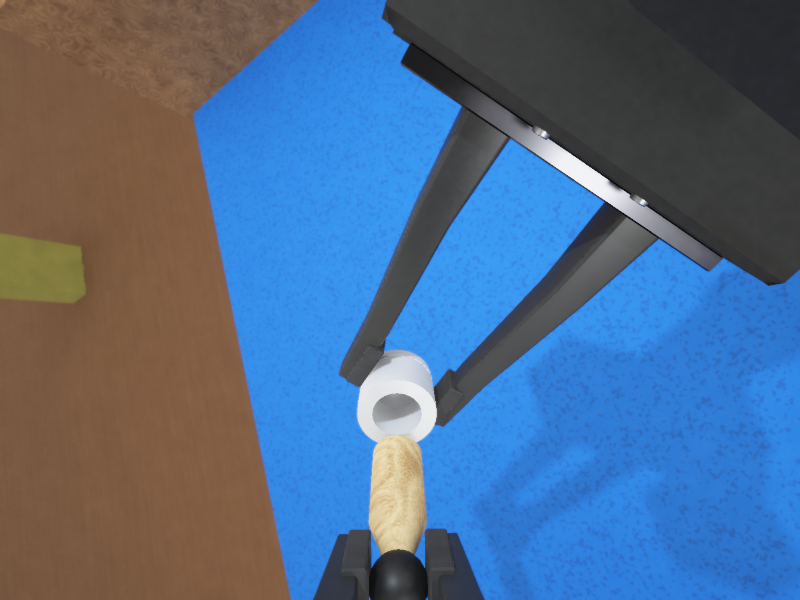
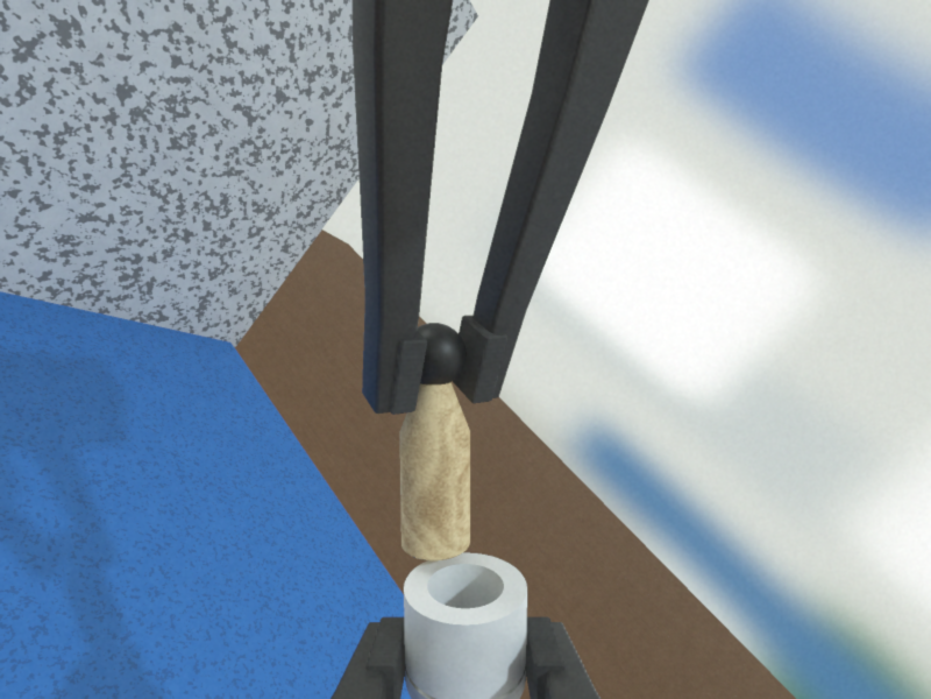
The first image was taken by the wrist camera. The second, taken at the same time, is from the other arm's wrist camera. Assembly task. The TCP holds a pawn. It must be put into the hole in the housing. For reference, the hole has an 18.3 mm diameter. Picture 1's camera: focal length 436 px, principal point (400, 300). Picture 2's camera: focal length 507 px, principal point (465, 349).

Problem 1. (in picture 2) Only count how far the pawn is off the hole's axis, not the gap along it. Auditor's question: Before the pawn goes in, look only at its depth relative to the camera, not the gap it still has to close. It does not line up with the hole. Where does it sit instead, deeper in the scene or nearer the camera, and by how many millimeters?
Deeper in the scene, 13 mm
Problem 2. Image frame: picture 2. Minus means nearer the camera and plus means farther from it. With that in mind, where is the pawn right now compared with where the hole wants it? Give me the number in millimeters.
+13 mm
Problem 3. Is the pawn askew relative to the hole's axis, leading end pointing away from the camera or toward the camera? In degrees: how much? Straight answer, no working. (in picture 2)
0°
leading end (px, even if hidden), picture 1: (397, 453)
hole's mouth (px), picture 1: (396, 414)
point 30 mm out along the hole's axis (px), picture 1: (397, 474)
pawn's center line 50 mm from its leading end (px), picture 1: (398, 584)
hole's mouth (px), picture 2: (465, 584)
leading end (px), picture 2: (435, 543)
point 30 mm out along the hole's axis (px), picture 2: (465, 462)
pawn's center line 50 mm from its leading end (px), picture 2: (434, 354)
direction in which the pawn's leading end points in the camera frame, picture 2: [0.00, 0.99, 0.12]
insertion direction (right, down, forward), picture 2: [0.00, 0.99, 0.12]
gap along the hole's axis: 4 mm
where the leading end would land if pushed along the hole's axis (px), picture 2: (435, 556)
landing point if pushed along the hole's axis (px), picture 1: (397, 447)
